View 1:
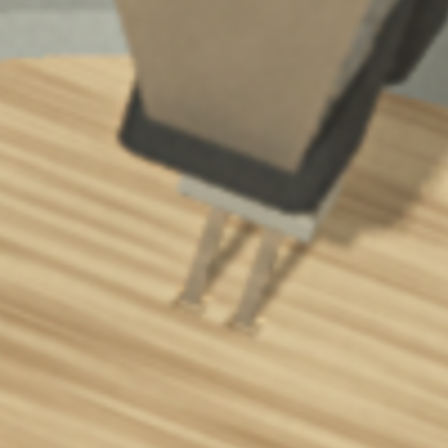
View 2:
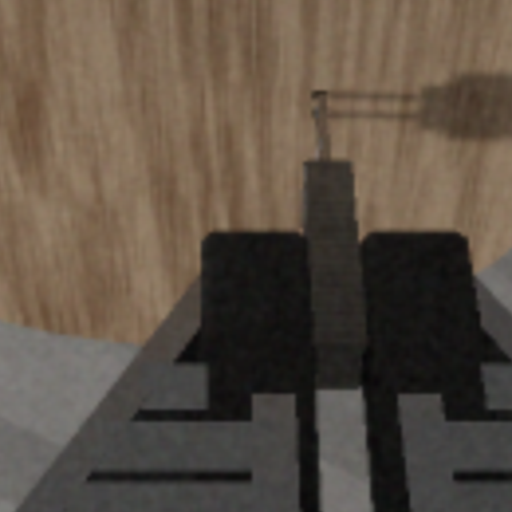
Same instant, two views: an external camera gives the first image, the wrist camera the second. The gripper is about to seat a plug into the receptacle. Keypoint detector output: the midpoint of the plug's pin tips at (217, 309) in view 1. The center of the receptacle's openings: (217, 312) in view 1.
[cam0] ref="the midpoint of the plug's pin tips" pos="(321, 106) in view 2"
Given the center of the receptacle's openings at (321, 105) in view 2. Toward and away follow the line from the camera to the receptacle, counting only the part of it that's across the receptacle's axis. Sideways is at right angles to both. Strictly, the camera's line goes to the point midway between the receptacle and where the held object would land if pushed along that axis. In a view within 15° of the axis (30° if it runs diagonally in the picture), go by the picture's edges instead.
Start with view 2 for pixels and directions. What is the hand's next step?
It's lined up and straight, so push it straight in.
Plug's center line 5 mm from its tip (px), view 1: (245, 225)
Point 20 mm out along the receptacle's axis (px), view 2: (337, 366)
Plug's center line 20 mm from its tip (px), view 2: (338, 368)
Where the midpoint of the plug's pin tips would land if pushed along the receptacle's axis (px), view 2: (321, 105)
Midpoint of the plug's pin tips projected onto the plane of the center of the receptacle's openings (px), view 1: (216, 311)

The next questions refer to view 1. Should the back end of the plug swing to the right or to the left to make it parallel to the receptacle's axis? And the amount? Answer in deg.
0.0 degrees

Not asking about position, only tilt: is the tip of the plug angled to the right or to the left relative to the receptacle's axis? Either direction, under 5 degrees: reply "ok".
ok
